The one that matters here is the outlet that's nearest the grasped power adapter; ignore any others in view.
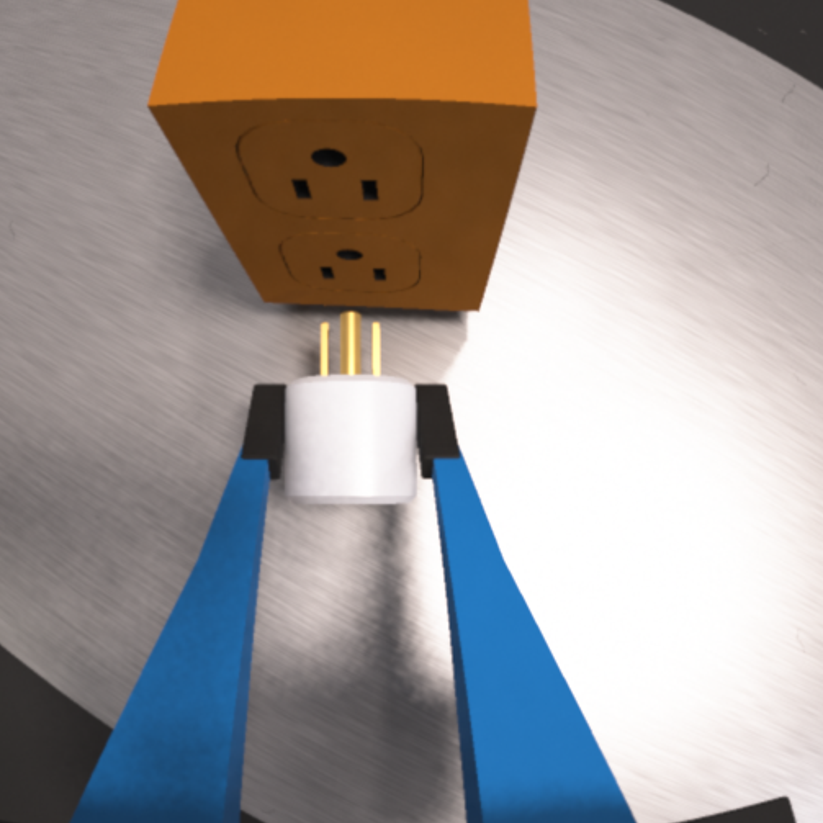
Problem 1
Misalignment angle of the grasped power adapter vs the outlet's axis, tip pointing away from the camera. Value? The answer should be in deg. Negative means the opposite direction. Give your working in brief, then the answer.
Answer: If it were straight, the grasped power adapter would be seen about 71° from end-on
It's seen about 75° from end-on
Its tail end leans 75 - 71 = 4° farther from the camera, so its tip points closer to the camera
Answer: -4

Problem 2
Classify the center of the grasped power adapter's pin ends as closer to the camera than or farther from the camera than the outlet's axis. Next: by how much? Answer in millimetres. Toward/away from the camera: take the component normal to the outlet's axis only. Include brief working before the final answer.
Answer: Tip at (350, 319), outlet at (351, 265)
Gap along the axis ≈ 10.1 mm
Pushed straight in, it lands at (353, 281)
Its miss has a component of 16.3 px farther from the camera
Scale that way ≈ 1.58 px/mm
Offset = 16.3 / 1.58 = 10.3 mm
Answer: 10.3 mm farther

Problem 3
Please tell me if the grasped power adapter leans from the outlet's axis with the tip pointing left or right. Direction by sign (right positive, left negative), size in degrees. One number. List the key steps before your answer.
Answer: Tip at (350, 319)
30 mm back along its center line: (350, 442)
If it were straight, that would be at (340, 441)
The difference has a component of 9.8 px right
At about 4.24 px/mm, that's 9.8 / 4.24 = 2.3 mm
Its tail end leans asin(2.3 / 30) = 4° that way, so its tip points left
Answer: -4

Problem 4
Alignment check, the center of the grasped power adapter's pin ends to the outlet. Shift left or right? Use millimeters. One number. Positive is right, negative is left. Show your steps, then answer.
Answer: Tip at (350, 319), outlet at (351, 265)
Gap along the axis ≈ 10.1 mm
Pushed straight in, it lands at (353, 281)
Its miss has a component of 3.0 px right
Scale that way ≈ 4.15 px/mm
Offset = 3.0 / 4.15 = 0.7 mm
Answer: -0.7

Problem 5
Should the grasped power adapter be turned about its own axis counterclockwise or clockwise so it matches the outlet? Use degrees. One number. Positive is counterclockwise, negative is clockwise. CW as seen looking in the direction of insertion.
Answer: 5
